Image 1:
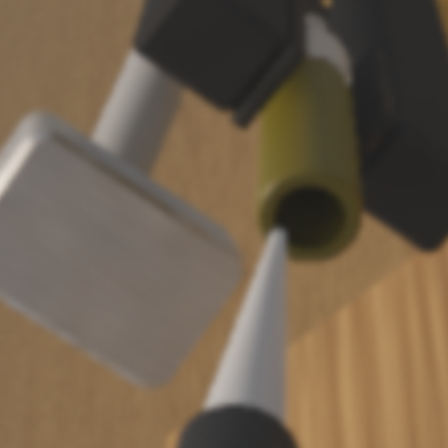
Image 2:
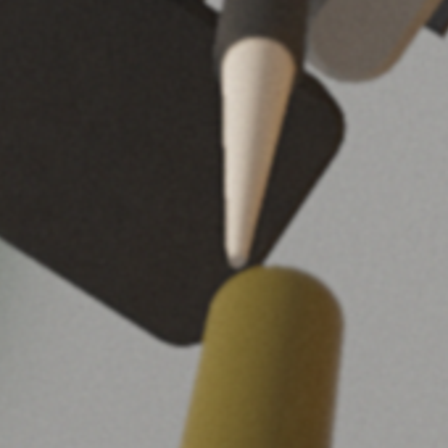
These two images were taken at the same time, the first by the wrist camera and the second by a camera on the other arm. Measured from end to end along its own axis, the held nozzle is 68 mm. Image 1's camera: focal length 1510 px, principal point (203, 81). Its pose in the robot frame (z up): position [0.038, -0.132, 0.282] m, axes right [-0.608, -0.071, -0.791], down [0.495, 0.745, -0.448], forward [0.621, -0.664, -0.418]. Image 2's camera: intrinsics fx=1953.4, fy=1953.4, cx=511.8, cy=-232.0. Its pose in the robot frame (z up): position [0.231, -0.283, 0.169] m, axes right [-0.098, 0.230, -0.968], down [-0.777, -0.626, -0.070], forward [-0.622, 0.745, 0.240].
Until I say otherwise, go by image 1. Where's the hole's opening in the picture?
(309, 218)
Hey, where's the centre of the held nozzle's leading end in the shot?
(278, 236)
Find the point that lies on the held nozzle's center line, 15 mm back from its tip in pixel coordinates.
(259, 338)
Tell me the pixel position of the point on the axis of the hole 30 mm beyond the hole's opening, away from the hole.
(314, 412)
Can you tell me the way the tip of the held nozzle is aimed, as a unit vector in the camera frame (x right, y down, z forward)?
[0.13, -0.39, 0.91]
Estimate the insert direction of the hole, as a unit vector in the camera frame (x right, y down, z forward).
[0.05, -0.36, 0.93]
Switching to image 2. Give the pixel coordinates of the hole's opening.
(277, 321)
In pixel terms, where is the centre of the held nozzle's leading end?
(237, 260)
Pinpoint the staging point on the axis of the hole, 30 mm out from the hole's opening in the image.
(310, 120)
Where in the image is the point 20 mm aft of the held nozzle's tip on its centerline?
(253, 115)
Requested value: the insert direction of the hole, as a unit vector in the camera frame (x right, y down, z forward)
[0.02, 0.29, -0.96]
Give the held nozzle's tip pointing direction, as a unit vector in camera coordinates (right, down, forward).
[0.06, 0.37, -0.93]
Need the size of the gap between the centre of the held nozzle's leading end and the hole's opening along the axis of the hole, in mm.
9.3
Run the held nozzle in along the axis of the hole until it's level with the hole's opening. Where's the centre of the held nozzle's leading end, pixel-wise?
(221, 332)
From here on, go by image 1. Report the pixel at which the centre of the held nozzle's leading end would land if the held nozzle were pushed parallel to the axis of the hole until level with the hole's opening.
(279, 187)
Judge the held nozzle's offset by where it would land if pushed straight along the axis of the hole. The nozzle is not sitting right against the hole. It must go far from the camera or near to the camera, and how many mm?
Far from the camera, by 2.9 mm.
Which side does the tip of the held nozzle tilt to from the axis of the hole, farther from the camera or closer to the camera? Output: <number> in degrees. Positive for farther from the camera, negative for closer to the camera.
-2
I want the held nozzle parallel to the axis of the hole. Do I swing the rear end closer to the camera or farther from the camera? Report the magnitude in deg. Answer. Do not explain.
2° closer
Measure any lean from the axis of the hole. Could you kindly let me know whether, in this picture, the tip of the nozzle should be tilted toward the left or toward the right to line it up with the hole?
The tip should be tilted toward the left.
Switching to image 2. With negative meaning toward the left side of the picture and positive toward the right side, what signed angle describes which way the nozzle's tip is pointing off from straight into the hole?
+3°
